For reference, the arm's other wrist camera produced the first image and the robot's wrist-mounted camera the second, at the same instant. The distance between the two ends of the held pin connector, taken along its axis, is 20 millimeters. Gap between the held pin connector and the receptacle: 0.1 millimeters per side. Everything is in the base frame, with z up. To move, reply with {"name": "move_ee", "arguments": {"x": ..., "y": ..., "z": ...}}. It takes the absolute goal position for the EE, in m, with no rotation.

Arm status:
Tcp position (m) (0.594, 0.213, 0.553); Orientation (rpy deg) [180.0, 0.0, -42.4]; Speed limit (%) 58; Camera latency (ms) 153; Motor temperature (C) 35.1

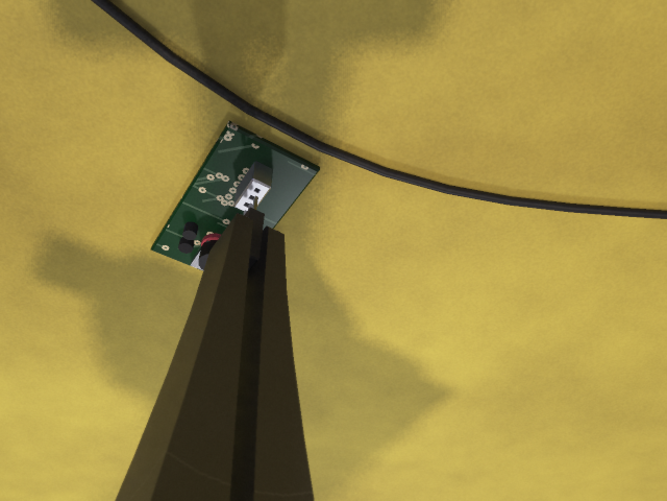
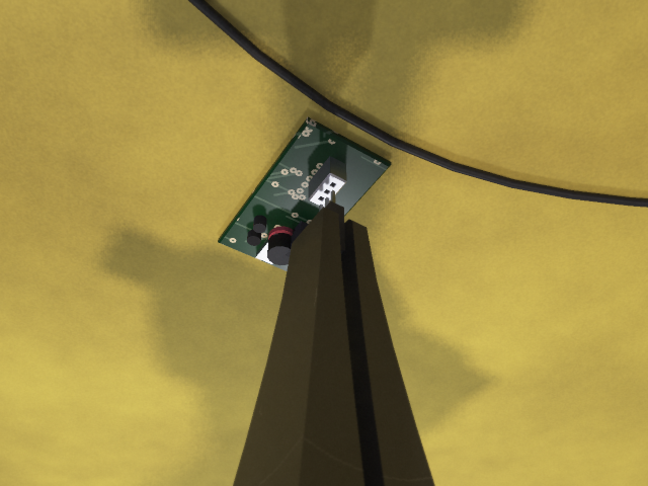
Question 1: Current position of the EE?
(0.594, 0.213, 0.553)
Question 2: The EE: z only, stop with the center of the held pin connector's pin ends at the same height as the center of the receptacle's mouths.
{"name": "move_ee", "arguments": {"x": 0.594, "y": 0.213, "z": 0.551}}
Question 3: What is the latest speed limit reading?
58%
